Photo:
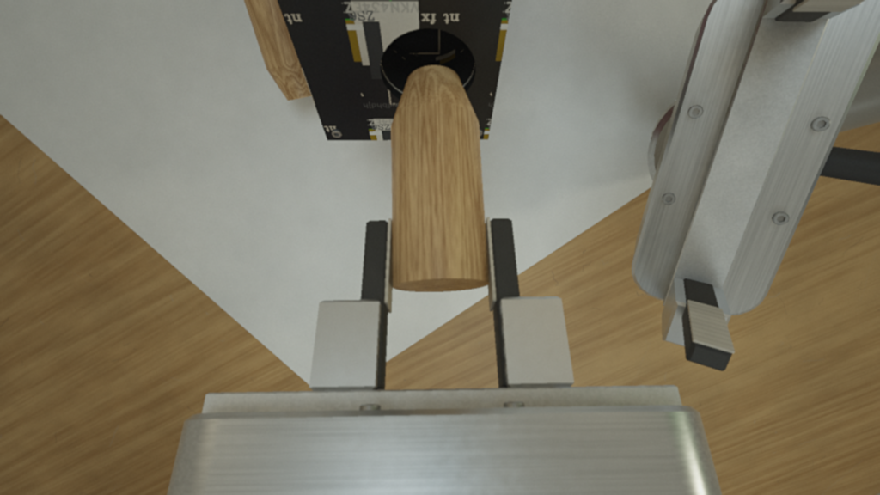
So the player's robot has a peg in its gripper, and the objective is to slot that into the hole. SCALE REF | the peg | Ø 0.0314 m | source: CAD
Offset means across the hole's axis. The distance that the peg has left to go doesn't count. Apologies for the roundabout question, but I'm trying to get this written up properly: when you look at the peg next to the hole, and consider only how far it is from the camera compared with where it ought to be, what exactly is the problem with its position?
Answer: It's too close to the camera
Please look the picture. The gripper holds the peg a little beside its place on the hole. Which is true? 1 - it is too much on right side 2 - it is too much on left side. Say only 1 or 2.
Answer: 1
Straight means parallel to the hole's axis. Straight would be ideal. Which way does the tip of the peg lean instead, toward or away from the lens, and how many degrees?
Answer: Toward the lens, 12°
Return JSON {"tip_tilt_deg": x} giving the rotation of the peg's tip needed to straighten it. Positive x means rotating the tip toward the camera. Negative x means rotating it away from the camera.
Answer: {"tip_tilt_deg": -12}
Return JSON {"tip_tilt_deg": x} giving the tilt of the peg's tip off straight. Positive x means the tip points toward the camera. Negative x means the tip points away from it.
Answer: {"tip_tilt_deg": 12}
